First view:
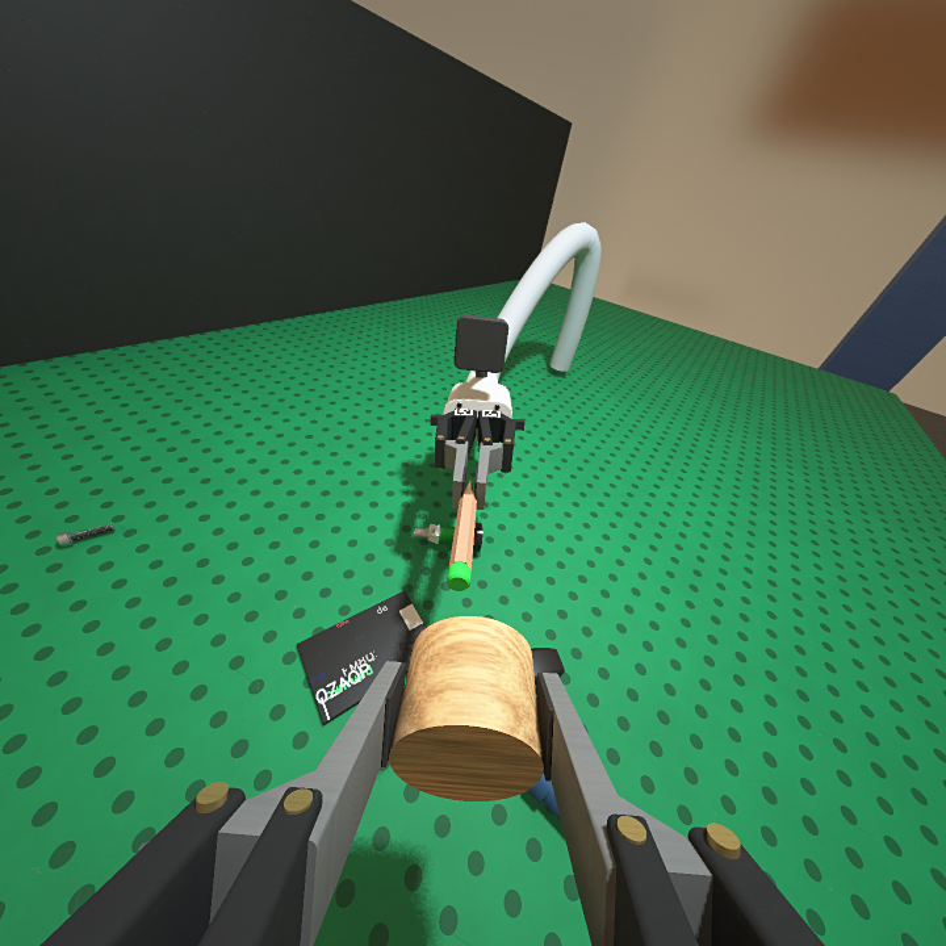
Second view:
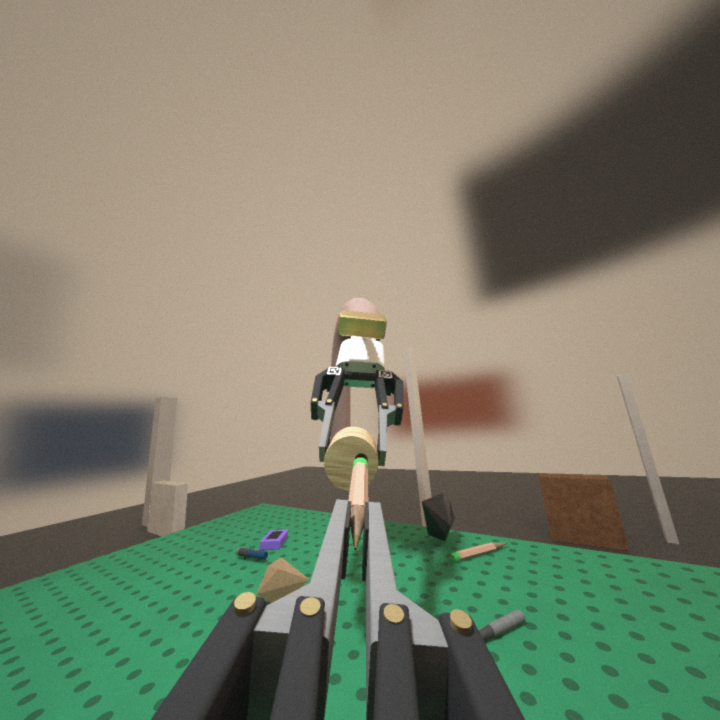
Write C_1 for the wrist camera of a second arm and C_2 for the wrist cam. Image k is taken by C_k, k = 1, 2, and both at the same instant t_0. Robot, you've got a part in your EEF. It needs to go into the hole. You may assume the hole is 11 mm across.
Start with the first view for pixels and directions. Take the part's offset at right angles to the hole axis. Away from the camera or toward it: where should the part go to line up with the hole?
Away from it
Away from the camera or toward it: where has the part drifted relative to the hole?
Toward it
